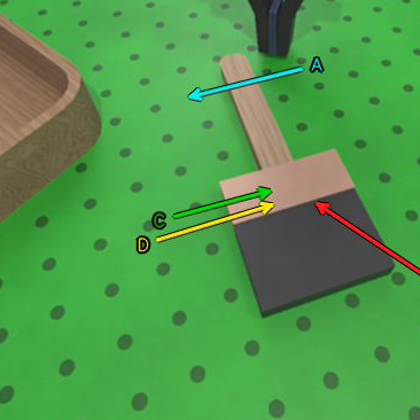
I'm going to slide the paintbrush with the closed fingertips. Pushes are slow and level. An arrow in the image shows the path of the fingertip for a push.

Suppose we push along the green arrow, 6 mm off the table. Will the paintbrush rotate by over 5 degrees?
No.
